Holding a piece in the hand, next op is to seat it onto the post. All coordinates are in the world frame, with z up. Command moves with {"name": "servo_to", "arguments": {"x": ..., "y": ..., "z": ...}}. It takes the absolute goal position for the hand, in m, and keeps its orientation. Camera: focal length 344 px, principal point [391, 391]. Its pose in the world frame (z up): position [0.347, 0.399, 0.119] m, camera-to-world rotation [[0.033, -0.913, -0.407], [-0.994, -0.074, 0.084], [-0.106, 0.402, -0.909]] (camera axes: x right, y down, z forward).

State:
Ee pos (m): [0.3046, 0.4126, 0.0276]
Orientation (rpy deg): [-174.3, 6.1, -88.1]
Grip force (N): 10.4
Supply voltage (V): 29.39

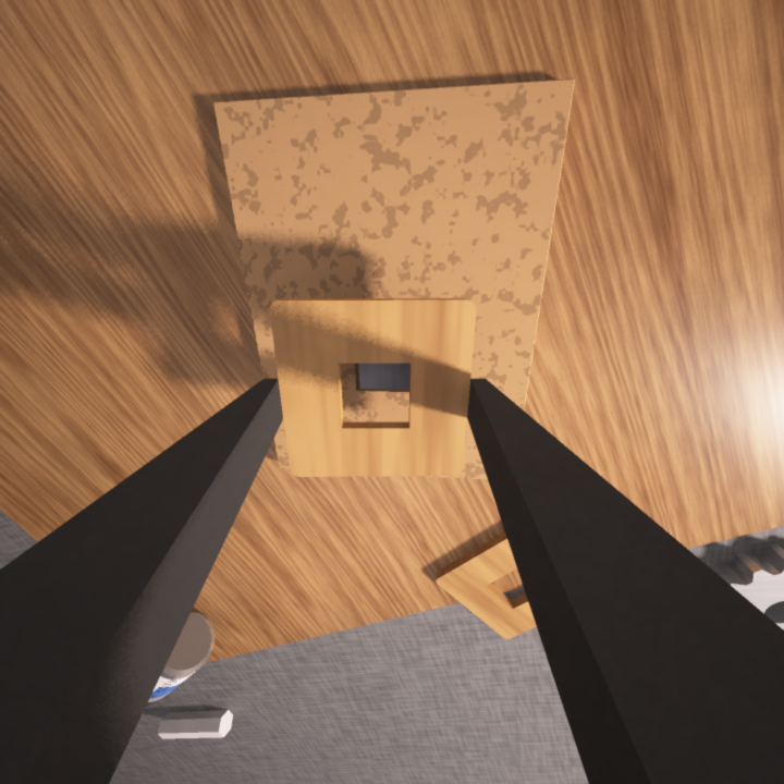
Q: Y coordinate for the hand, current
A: 0.4126

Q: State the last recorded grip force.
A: 10.4 N
